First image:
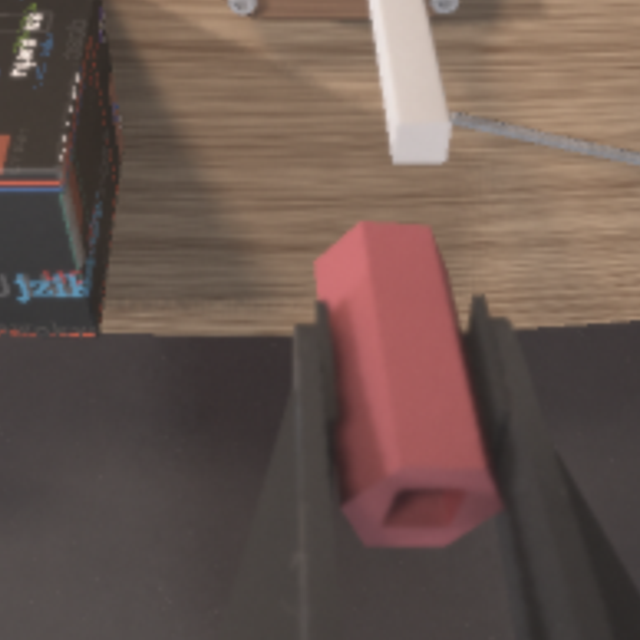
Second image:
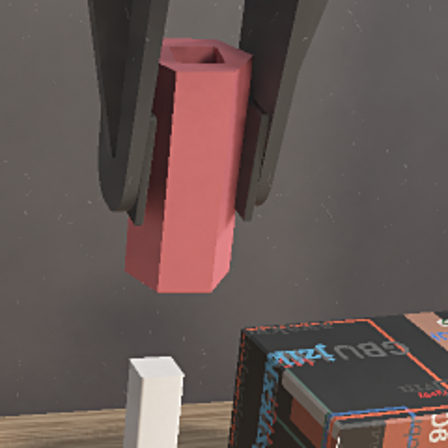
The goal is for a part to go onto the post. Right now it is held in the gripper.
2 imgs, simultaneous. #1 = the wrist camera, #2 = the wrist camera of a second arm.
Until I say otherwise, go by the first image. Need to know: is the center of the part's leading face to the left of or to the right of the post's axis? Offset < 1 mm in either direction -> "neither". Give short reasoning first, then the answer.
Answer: Leading end at (381, 265), post at (421, 143)
Gap along the axis ≈ 10.9 mm
Pushed straight on, it lands at (373, 197)
Its miss has a component of 55.2 px to the left
Scale that way ≈ 8.5 px/mm
Offset = 55.2 / 8.5 = 6.5 mm
So: left
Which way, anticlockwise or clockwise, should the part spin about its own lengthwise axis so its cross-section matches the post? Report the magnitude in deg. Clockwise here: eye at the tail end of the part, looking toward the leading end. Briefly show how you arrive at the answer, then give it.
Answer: Across its leading end, its midline runs from (318, 260) to (443, 268)
Matched to the post, that would run from (317, 267) to (445, 261)
So it's rolled about 9° clockwise
So: 9° anticlockwise
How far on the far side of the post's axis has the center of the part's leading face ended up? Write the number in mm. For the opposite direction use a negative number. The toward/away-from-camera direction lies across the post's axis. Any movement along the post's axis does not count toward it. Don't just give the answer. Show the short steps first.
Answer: The first image: leading end at (381, 265), post at (421, 143)
The second image: leading end at (176, 272), post at (156, 367)
Let g be the gap along the axis, d the offset away from the first image's camera, and s the offset to the right in the first image
s ≈ -6.5 mm
In the first image it looks 12.9 mm out along the axis: 0.69 g + 0.72 d + 0.03 s = 12.9
In the second image it looks 14.1 mm out along the axis: 0.9 g + 0.37 d - 0.22 s = 14.1
Solving: g = 10.9 mm, d = 7.7 mm
So: +7.7
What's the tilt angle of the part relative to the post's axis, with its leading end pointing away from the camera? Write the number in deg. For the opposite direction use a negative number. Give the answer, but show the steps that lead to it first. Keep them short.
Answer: Leading end at (381, 265)
30 mm back along its center line: (418, 480)
If it were straight, that would be at (406, 495)
The difference has a component of 11.2 px nearer to the camera
At about 4.93 px/mm, that's 11.2 / 4.93 = 2.3 mm
Its tail end leans asin(2.3 / 30) = 4° that way, so its leading end points further from the camera
So: +4
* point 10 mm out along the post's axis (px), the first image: (432, 205)
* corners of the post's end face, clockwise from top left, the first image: (396, 123), (451, 122), (445, 162), (392, 163)
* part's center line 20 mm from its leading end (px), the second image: (188, 145)
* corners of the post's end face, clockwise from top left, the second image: (129, 358), (170, 356), (184, 375), (142, 378)
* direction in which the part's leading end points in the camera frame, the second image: [-0.05, 0.87, 0.50]
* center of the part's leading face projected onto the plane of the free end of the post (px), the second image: (170, 339)
